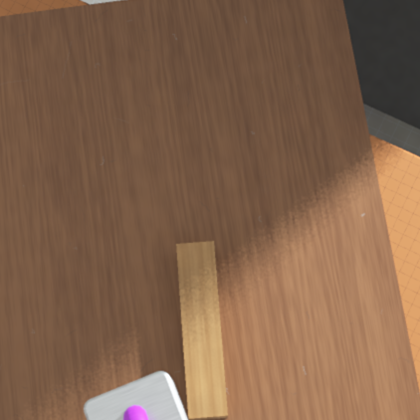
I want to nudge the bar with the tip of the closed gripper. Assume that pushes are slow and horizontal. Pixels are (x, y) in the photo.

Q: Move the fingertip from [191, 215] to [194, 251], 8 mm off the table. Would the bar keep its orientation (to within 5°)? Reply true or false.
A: true
